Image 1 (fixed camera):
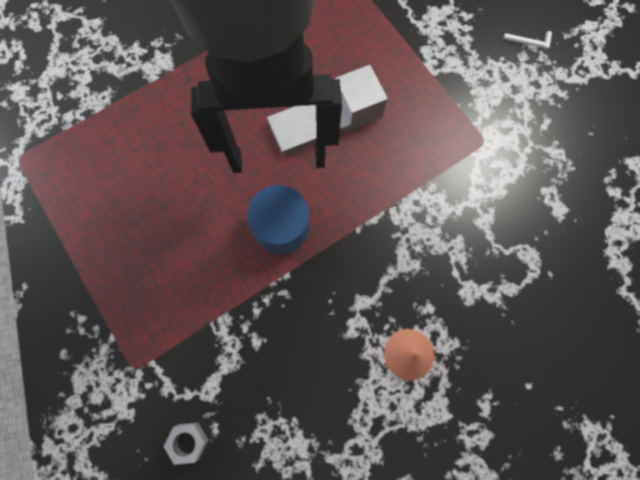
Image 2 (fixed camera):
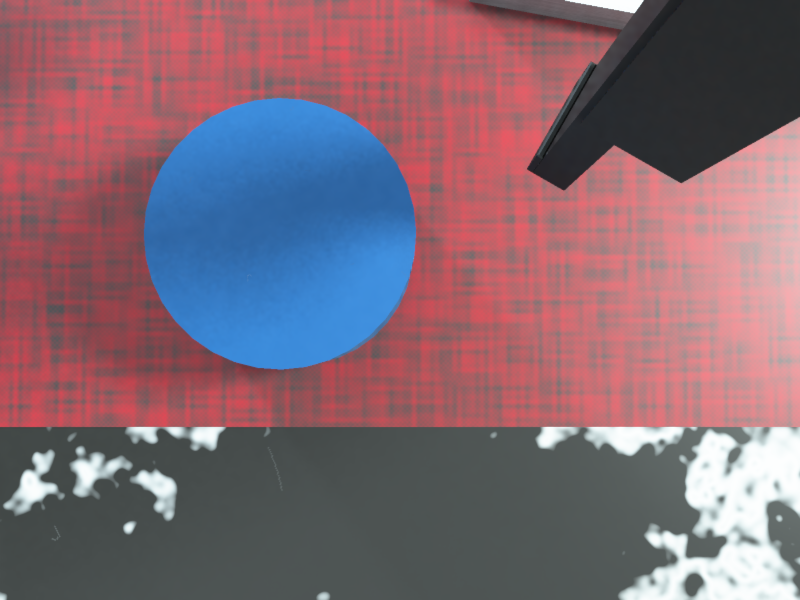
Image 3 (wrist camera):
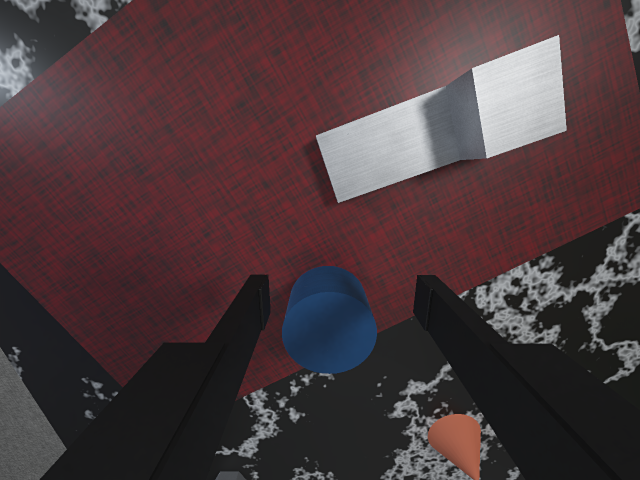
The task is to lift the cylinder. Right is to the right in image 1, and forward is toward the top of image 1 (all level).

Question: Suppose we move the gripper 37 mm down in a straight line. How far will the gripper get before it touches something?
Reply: All the way
